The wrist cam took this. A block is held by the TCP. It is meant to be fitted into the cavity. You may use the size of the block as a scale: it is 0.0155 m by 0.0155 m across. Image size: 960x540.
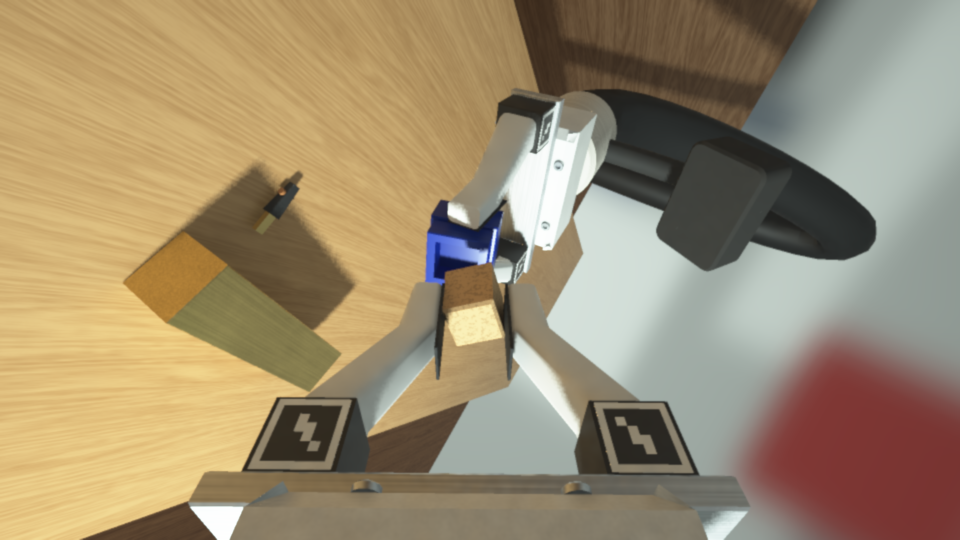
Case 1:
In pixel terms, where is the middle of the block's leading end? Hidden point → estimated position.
[474, 283]
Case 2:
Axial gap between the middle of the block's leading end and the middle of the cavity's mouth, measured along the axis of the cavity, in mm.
16 mm
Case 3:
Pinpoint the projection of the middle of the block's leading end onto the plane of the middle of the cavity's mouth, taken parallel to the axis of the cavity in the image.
[483, 257]
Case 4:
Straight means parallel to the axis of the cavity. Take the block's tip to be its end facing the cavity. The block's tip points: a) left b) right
a
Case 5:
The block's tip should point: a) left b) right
b
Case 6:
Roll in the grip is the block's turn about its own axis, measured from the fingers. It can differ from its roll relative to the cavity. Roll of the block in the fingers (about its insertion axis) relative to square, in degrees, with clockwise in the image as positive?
-16°
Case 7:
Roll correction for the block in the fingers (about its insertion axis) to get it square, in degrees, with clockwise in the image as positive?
16°
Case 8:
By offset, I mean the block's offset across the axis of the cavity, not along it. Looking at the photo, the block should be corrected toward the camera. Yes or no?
No
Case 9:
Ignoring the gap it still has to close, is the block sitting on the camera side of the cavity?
Yes
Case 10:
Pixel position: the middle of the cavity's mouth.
[455, 264]
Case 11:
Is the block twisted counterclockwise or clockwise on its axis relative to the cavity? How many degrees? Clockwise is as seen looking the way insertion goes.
22° counterclockwise
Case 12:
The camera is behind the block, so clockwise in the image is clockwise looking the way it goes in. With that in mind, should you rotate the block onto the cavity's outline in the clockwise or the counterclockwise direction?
Rotate it in the clockwise direction.
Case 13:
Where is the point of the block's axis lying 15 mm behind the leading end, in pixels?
[474, 313]
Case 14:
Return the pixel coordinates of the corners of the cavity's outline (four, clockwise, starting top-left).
[435, 241], [479, 250], [474, 286], [433, 277]
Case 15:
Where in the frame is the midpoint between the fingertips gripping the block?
[474, 298]
